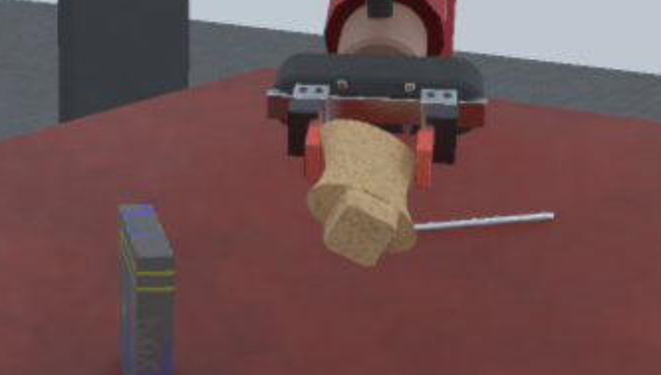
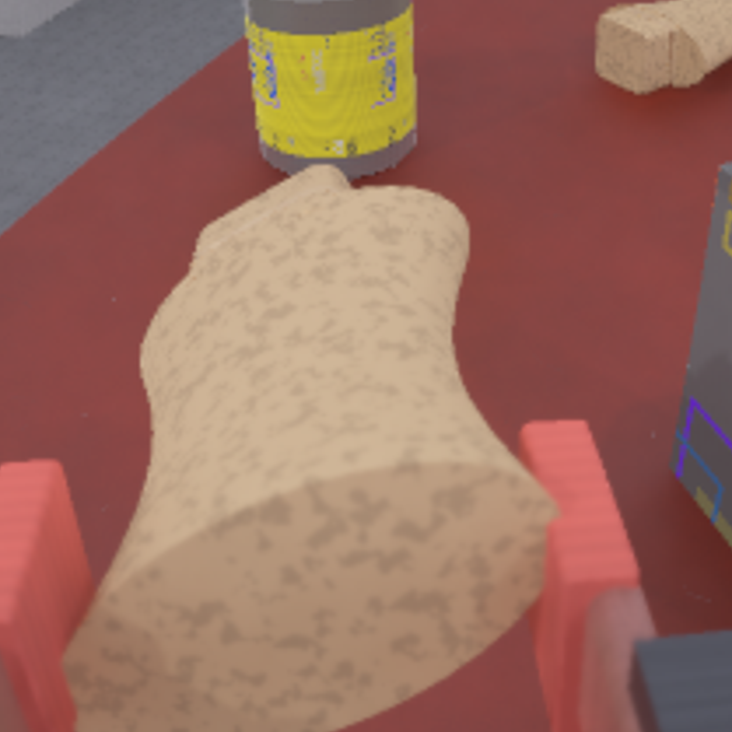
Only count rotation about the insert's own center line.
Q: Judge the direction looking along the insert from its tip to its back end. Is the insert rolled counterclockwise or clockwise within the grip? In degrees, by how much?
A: clockwise, 26.4°
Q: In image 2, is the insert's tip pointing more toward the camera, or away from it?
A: away
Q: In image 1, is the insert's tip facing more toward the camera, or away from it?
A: toward
